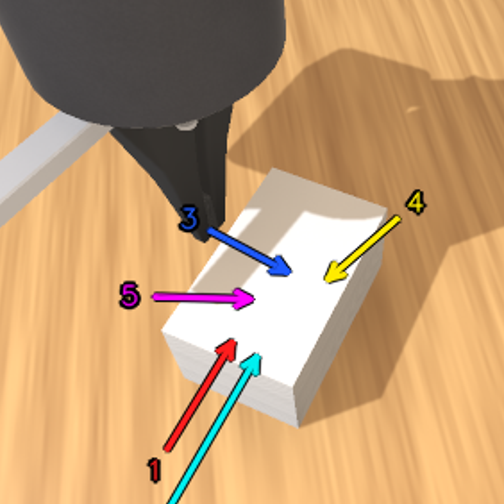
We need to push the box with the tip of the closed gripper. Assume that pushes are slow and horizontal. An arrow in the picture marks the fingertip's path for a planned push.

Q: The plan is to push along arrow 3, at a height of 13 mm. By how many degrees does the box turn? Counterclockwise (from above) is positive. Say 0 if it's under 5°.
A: -13
